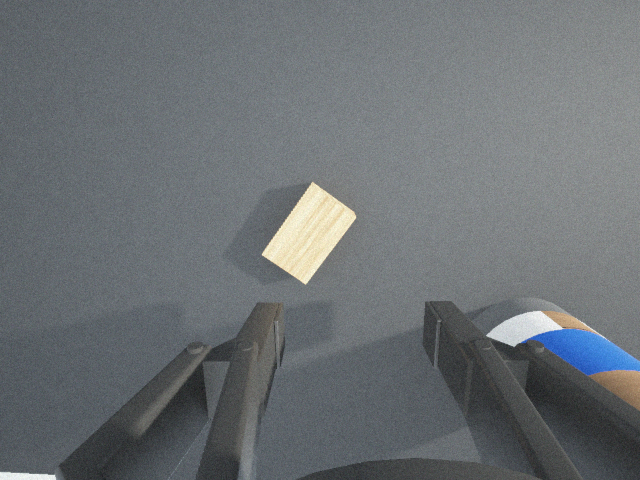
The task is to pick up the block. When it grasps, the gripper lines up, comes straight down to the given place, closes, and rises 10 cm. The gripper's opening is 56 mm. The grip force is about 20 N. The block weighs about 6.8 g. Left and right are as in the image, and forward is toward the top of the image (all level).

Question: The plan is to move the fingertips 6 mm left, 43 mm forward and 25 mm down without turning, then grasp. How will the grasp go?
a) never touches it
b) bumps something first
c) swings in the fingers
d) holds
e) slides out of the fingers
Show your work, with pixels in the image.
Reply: Open fingertips: [274, 209] and [401, 207]
Their height above the table: 6 mm
Way in: clear.
The fingers overlap it by 7 mm from their tips.
Width at the pads: 31 mm
Once gripped, the pads press on it about 10° from head-on.
Weight: about 6.8 g
Center of mass: [309, 232], 11 mm horizontally from the middle of where it's gripped
The pads can hold that.
Answer: d

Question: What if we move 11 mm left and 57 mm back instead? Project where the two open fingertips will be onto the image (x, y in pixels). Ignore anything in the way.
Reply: [262, 439] and [388, 439]

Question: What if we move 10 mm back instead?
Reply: [284, 346] and [421, 345]
